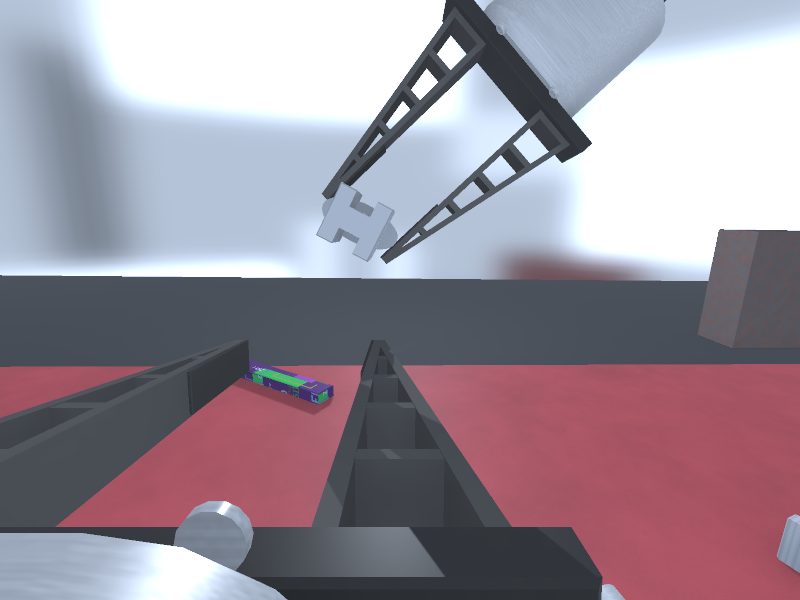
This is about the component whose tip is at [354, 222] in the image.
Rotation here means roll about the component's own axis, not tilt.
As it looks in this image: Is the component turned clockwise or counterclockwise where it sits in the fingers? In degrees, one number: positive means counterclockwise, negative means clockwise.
19.5

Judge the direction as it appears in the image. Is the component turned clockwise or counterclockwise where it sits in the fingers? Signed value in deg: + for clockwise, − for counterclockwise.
-19.5

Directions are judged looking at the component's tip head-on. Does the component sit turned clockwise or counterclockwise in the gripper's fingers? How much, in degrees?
Counterclockwise, 19.5°

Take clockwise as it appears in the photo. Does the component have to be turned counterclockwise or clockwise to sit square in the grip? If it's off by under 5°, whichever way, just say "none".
Clockwise
